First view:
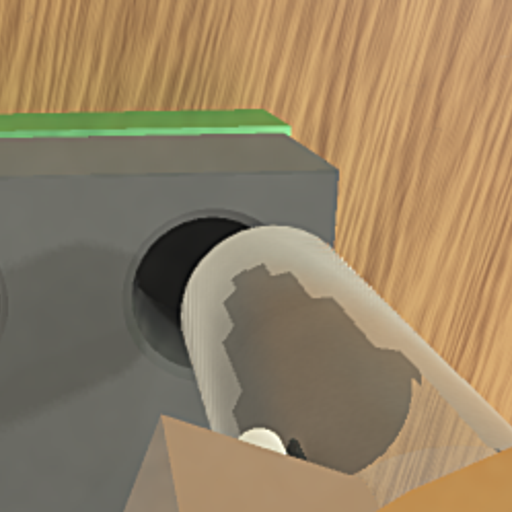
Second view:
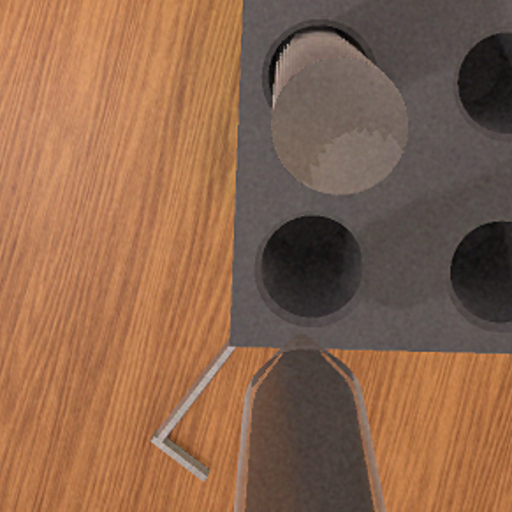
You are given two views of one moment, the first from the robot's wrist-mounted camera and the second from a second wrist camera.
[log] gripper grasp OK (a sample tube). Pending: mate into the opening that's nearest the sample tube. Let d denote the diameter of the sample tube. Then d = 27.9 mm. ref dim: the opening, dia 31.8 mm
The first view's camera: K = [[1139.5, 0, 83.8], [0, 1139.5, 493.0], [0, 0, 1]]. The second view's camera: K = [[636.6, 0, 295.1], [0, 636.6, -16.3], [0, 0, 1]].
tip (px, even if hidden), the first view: [247, 278]
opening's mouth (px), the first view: [210, 298]
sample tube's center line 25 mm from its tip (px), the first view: [268, 313]
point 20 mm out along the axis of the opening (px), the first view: [221, 323]
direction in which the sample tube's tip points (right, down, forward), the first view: [0.00, -0.40, 0.92]
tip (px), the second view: [300, 346]
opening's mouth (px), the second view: [312, 269]
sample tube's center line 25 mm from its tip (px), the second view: [304, 409]
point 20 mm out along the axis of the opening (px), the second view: [316, 302]
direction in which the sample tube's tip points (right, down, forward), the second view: [-0.02, -0.01, 1.00]
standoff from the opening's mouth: 25 mm
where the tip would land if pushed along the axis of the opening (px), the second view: [298, 300]
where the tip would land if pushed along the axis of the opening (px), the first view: [231, 250]

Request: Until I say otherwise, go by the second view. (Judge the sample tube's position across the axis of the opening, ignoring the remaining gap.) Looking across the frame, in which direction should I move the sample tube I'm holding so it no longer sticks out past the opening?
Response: To the right.

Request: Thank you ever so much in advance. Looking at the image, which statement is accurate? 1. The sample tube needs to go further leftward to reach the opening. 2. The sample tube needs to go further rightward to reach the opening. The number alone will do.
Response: 2

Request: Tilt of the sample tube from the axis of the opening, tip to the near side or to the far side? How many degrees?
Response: 0°

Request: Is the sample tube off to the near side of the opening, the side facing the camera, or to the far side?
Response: far

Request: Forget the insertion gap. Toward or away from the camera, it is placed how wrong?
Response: Too far away from the camera

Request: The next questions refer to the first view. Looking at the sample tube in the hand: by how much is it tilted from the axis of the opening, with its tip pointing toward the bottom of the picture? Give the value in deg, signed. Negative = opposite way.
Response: 0
